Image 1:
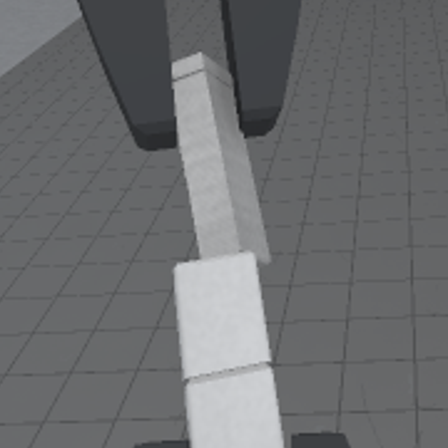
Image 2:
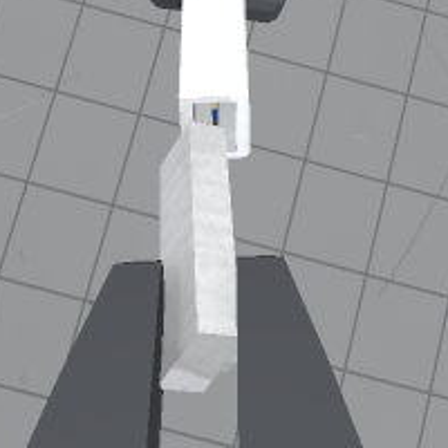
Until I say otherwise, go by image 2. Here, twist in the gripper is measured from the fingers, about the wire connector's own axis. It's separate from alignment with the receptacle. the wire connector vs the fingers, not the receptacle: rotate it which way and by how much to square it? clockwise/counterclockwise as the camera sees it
counterclockwise, 25°
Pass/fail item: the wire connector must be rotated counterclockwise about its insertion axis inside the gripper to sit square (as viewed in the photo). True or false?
True
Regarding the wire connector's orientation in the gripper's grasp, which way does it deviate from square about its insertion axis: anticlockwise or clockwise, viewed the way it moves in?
Clockwise
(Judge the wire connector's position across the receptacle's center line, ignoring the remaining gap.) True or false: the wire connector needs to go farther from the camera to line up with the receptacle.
False
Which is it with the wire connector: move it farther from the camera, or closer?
Move it closer to the camera, 2.2 mm.
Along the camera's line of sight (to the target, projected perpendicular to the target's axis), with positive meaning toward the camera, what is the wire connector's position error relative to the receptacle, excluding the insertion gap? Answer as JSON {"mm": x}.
{"mm": -2.2}
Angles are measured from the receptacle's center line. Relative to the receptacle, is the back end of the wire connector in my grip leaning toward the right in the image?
Yes
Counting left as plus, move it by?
-2.8 mm
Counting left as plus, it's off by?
2.8 mm
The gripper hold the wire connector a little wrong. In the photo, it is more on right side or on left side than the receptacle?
Left side
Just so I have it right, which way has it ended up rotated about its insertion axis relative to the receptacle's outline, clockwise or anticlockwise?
Clockwise
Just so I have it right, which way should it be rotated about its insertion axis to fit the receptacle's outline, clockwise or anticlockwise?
Anticlockwise
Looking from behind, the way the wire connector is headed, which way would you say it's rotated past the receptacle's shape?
Clockwise.
